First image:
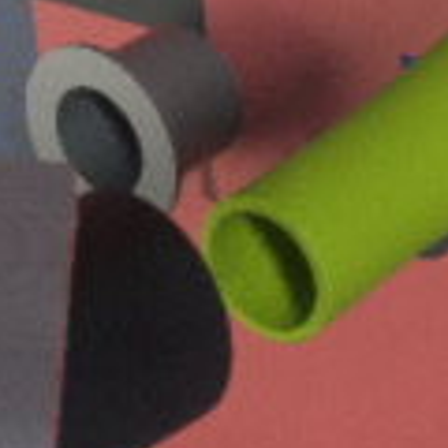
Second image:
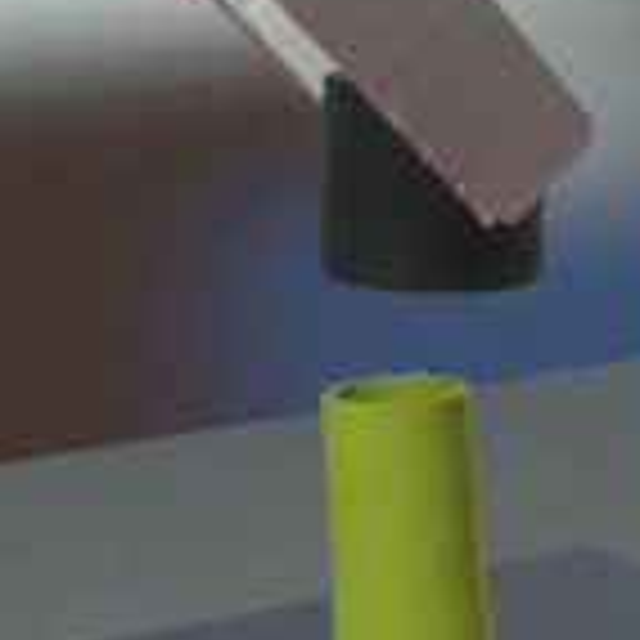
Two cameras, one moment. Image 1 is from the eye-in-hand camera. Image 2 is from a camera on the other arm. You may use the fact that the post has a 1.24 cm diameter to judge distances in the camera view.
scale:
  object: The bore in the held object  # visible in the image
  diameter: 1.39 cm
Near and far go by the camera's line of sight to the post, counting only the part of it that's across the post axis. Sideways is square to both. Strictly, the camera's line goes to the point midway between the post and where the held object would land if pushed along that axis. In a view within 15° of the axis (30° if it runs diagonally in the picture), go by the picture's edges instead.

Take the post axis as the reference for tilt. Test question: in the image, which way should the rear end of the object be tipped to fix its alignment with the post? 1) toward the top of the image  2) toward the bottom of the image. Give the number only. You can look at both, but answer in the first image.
2
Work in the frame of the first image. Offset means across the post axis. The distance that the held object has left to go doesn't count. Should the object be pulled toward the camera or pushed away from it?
pulled
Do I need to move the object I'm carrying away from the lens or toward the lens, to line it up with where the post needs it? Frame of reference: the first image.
I need to move it toward the lens.
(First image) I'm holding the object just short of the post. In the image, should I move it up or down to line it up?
down
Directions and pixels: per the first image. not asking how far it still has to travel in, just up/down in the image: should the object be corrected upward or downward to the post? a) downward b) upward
a
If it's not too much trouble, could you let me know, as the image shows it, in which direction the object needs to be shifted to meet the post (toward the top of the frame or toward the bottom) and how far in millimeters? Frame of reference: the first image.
Toward the bottom of the frame, 3 mm
